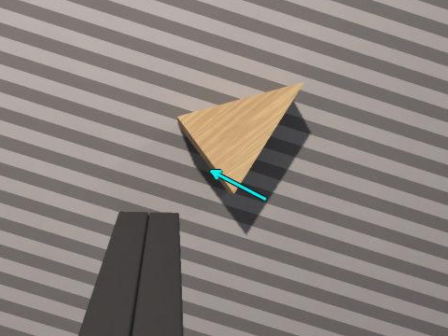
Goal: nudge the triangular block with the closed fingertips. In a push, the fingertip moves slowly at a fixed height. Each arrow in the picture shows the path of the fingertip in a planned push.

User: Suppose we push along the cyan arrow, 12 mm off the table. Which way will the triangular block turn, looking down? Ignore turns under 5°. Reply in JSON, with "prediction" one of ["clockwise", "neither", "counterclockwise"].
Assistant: {"prediction": "clockwise"}
